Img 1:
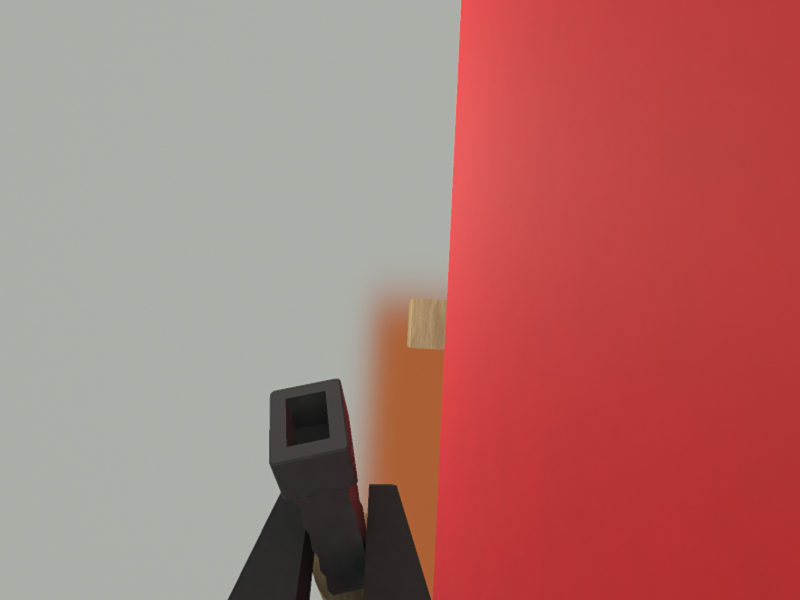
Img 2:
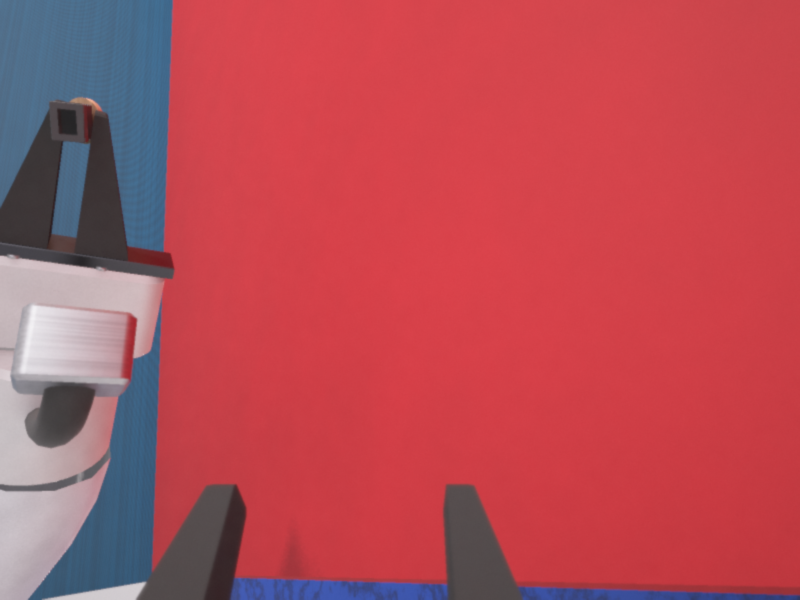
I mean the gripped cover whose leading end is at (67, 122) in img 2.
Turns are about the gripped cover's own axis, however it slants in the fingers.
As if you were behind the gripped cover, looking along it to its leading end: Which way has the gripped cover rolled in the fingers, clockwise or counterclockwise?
clockwise
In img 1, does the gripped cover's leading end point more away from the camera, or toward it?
toward
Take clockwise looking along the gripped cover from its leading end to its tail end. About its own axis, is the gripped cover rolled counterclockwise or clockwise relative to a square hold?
counterclockwise
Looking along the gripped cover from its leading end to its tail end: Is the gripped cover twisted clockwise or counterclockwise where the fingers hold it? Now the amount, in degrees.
10° counterclockwise
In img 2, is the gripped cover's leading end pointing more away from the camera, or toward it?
toward
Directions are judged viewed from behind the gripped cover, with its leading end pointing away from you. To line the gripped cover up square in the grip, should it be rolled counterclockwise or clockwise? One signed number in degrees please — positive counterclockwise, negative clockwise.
10
